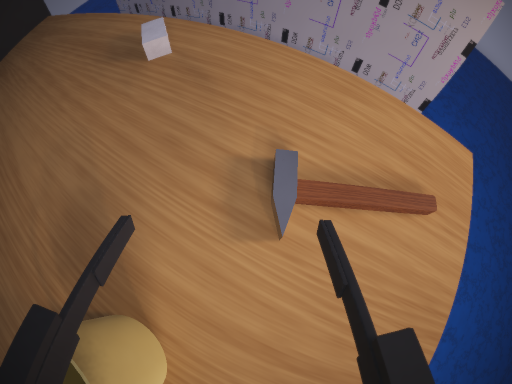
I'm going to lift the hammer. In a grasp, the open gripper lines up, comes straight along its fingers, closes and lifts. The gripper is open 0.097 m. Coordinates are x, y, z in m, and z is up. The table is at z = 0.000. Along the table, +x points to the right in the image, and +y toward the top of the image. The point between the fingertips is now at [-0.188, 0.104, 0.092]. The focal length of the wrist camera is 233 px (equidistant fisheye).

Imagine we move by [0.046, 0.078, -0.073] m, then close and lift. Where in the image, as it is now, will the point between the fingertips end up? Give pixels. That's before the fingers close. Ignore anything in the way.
[285, 158]

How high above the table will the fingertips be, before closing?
0.019 m

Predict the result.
It's held firmly, and lifts cleanly.

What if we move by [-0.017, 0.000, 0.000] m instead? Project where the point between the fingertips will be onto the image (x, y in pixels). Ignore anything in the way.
[187, 225]

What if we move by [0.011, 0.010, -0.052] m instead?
[245, 227]
